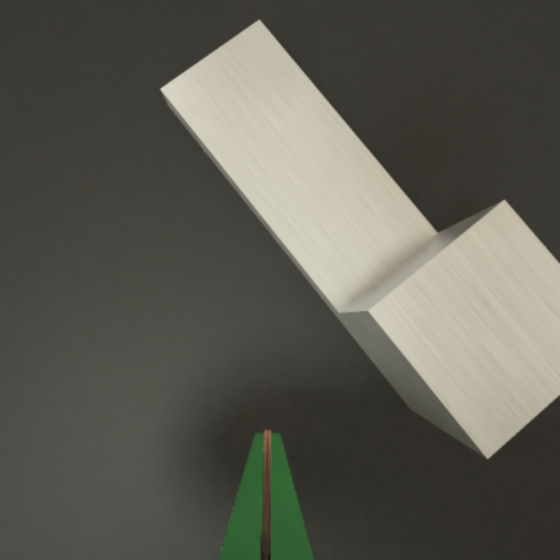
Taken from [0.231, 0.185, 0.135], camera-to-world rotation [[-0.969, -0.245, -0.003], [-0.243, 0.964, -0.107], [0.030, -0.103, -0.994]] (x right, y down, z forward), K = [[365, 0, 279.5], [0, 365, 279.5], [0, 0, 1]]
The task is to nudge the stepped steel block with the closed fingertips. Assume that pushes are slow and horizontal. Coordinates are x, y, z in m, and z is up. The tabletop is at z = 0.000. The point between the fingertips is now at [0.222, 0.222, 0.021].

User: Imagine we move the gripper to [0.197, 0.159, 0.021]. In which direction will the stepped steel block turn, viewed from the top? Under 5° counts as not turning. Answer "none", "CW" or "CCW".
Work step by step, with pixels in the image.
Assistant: The push goes from [267, 446] to [394, 262].
In the image, it goes mostly up.
The center of mass is at [392, 264]. Projected to the push's height, it's at [396, 262].
The push's line passes through the center of mass.
Pushing up, through the center of mass, slides it with almost no turn.
Answer: none

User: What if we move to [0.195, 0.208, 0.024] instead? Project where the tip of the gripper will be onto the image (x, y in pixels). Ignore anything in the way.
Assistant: [368, 424]

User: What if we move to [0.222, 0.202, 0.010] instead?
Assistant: [282, 374]
